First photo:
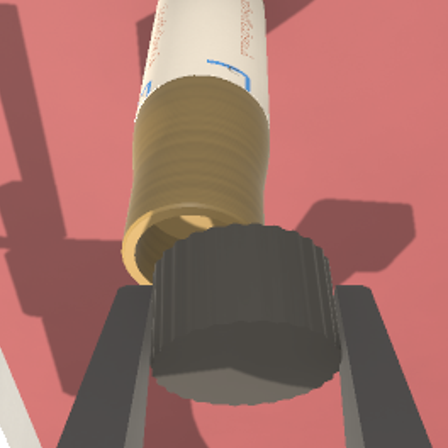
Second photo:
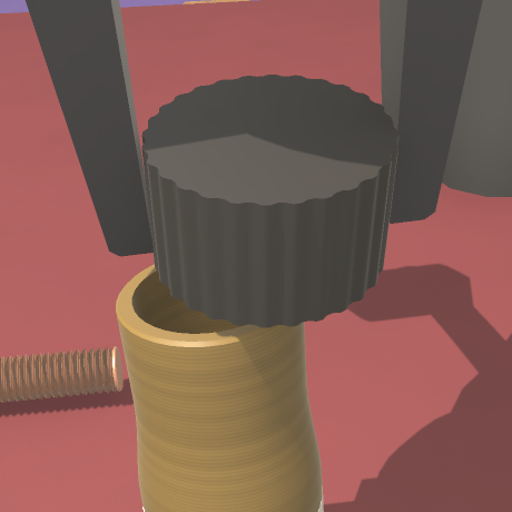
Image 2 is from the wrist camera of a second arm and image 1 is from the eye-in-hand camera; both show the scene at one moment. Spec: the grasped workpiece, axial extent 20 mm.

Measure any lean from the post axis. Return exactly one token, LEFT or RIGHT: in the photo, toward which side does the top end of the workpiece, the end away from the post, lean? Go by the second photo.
RIGHT
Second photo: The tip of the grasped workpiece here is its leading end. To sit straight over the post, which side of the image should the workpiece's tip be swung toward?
Right
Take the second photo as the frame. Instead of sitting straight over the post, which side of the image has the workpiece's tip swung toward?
Left
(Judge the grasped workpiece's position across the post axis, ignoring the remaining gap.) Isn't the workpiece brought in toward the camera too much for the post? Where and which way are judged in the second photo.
No
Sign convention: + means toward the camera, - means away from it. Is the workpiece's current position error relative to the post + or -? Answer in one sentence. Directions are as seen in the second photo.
The error is -.
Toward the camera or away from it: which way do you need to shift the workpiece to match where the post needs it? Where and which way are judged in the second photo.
Toward
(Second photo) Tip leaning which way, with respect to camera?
Away from the camera.
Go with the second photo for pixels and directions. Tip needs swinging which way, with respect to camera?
Toward the camera.
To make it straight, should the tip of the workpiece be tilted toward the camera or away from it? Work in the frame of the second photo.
The tip should be tilted 9° toward the camera.
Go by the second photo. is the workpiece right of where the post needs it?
yes
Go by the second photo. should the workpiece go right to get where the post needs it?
no
